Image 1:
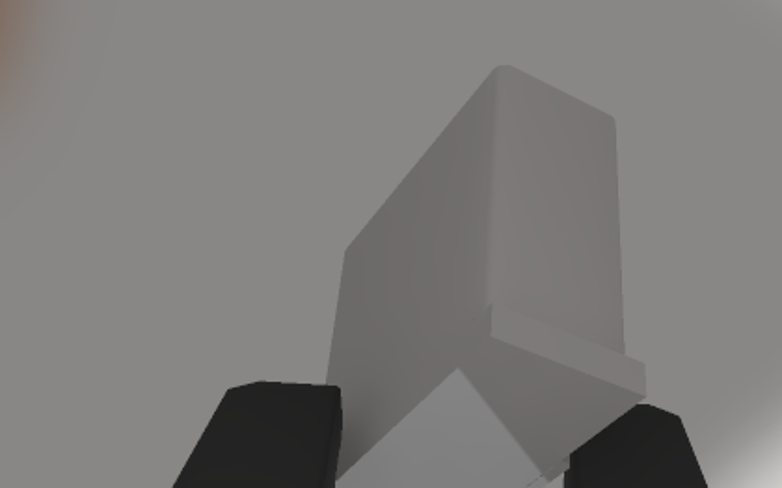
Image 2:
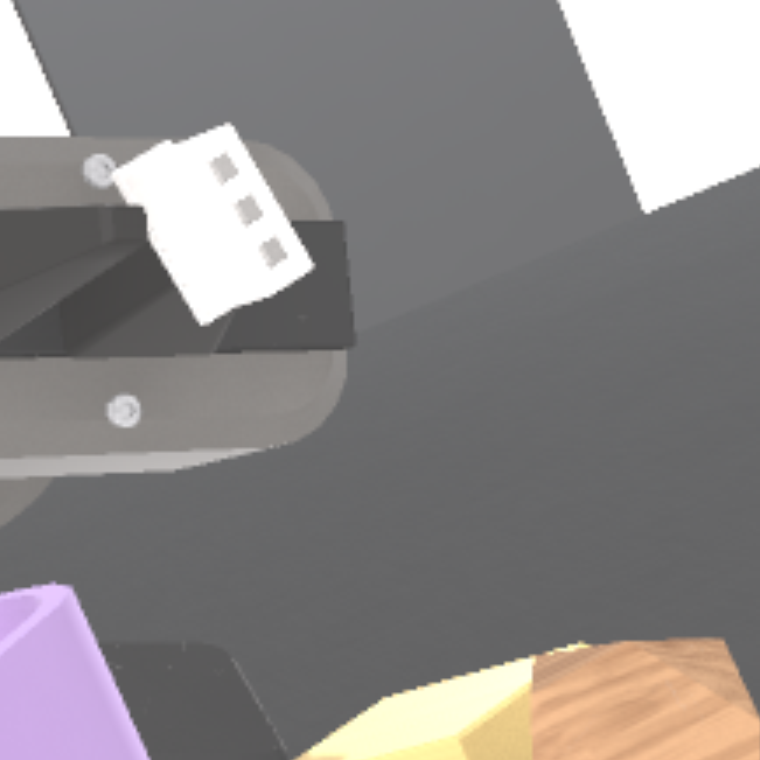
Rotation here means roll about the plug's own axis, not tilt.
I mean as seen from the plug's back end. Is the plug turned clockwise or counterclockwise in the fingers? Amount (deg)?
28 degrees clockwise

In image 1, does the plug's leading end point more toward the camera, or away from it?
Away

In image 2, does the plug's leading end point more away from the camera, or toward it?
Toward

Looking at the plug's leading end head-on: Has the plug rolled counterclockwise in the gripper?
Yes

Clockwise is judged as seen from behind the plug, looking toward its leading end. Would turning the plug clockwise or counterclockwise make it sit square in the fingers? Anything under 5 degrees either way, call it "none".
Counterclockwise
